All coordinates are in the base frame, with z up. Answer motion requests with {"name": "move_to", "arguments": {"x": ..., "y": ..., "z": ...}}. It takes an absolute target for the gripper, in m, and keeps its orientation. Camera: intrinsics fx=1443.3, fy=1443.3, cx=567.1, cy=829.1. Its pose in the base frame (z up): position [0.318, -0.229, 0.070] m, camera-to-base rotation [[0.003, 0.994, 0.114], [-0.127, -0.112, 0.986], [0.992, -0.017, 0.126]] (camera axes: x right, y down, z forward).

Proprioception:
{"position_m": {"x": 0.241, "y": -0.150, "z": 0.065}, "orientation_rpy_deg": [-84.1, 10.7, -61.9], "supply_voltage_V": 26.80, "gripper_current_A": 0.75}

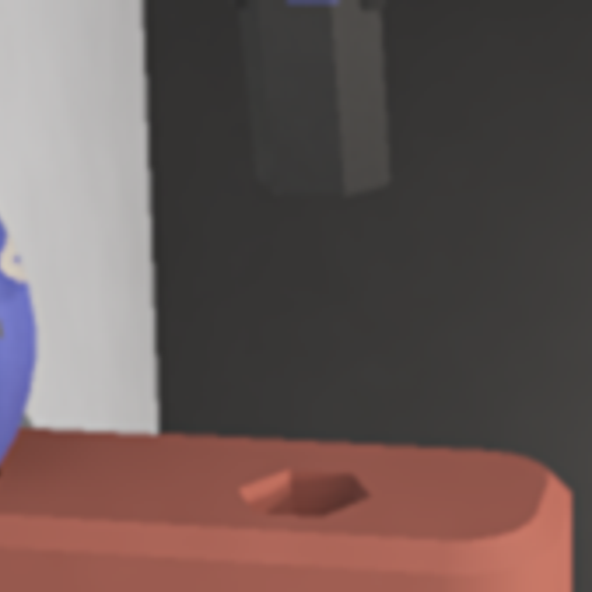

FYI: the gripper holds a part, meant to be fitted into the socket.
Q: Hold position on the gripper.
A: {"name": "move_to", "arguments": {"x": 0.241, "y": -0.150, "z": 0.065}}

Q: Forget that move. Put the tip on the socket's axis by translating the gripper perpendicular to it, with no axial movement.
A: {"name": "move_to", "arguments": {"x": 0.240, "y": -0.147, "z": 0.062}}
